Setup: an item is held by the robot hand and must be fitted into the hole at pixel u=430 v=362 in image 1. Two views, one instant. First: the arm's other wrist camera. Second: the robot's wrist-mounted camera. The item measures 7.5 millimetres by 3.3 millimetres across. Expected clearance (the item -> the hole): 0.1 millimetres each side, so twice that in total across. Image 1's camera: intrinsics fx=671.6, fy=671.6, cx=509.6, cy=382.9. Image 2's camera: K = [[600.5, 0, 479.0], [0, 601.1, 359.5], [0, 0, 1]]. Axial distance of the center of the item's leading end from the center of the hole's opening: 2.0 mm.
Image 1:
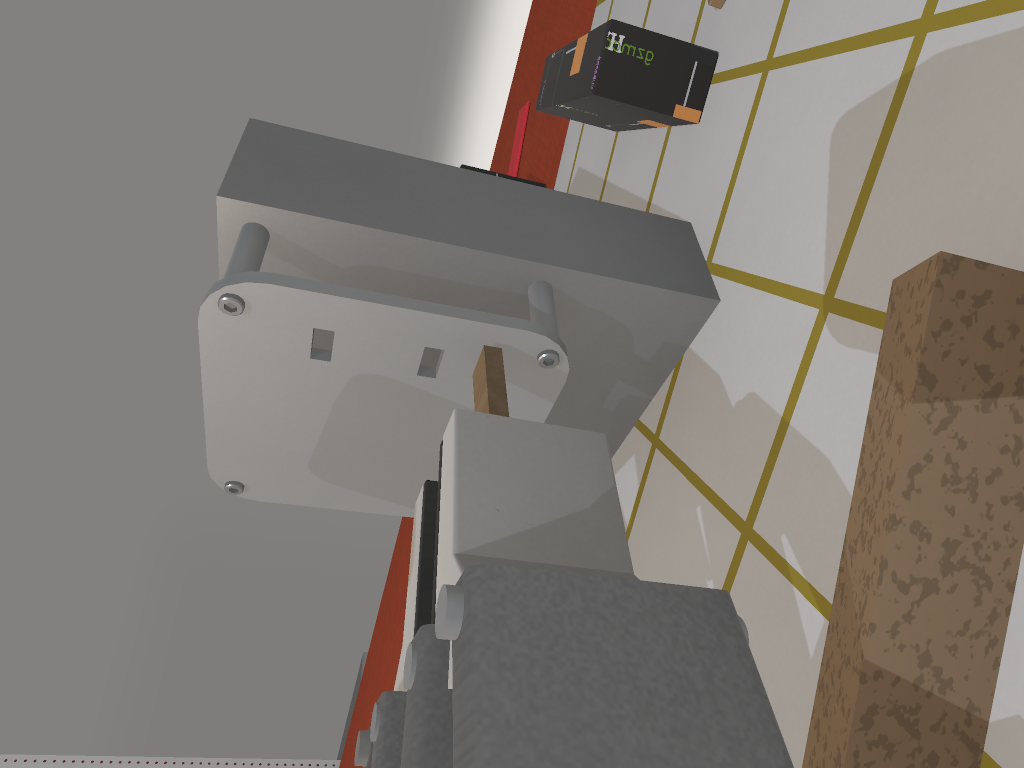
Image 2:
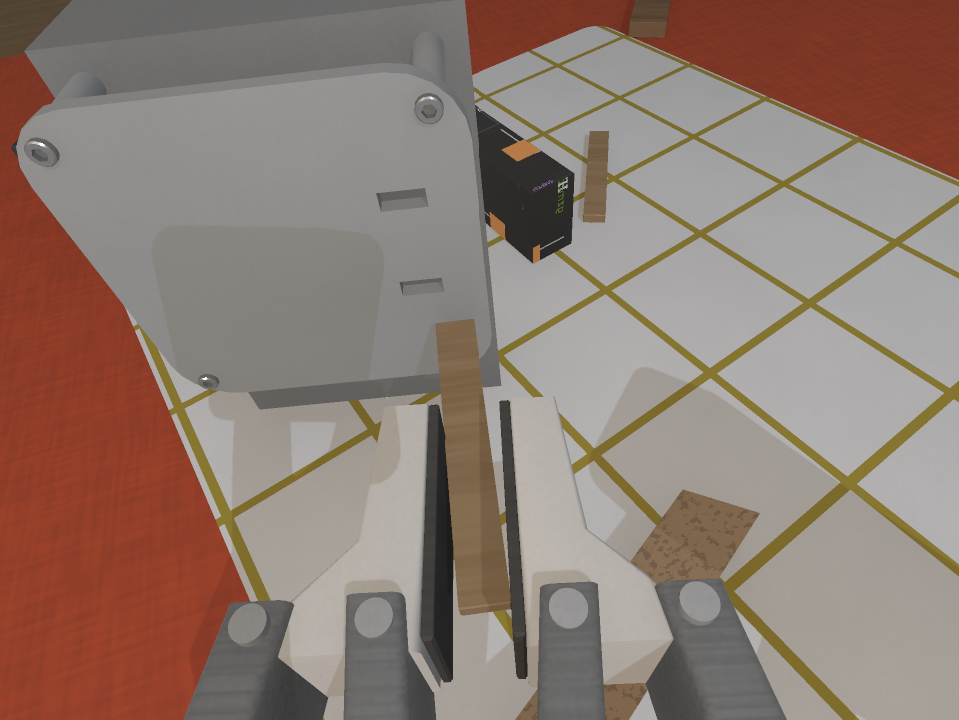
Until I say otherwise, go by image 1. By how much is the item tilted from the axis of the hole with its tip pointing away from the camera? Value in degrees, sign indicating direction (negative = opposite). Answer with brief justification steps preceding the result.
If it were straight, the item would be seen about 47° from end-on
It's seen about 44° from end-on
Its tail end leans 47 - 44 = 3° towards the camera, so its tip points away from the camera
So: 3

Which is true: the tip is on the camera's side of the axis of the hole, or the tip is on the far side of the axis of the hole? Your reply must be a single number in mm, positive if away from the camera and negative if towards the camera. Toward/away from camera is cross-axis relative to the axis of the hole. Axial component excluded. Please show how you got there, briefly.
Image 1: tip at [486, 360], hole at [430, 362]
Image 2: tip at [454, 325], hole at [421, 286]
Let g be the gap along the axis, d the offset away from image 1's camera, and s the offset to the right in image 1
s ≈ 10.1 mm
In image 1 it looks -0.9 mm out along the axis: 0.73 g + 0.68 d - 0.04 s = -0.9
In image 2 it looks 6.5 mm across the axis (right is positive): -0.92 d + 0.38 s = 6.5
Solving: g = 2.0 mm, d = -2.9 mm
So: -2.9

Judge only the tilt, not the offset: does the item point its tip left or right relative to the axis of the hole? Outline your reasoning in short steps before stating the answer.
Tip at [486, 360]
10 mm back along its center line: [490, 402]
If it were straight, that would be at [488, 403]
The difference has a component of 1.9 px right
At about 5.93 px/mm, that's 1.9 / 5.93 = 0.3 mm
Its tail end leans asin(0.3 / 10) = 2° that way, so its tip points left
So: left
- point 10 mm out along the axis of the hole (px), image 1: [428, 405]
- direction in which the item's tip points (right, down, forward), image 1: [-0.08, -0.72, 0.69]
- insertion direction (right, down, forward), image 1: [-0.05, -0.75, 0.66]
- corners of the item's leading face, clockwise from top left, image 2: [434, 322], [473, 317], [474, 329], [436, 333]
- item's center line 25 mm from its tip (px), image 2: [466, 436]
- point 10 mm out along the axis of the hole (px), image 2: [421, 326]
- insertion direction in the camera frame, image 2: [-0.06, -0.77, 0.63]
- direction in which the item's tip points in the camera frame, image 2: [-0.11, -0.78, 0.62]
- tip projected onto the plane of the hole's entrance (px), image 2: [454, 318]
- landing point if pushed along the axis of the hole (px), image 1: [486, 352]

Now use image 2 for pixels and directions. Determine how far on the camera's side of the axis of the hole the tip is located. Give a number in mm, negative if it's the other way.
-8.5

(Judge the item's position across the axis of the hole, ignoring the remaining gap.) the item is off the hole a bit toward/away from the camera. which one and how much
away, 8.5 mm
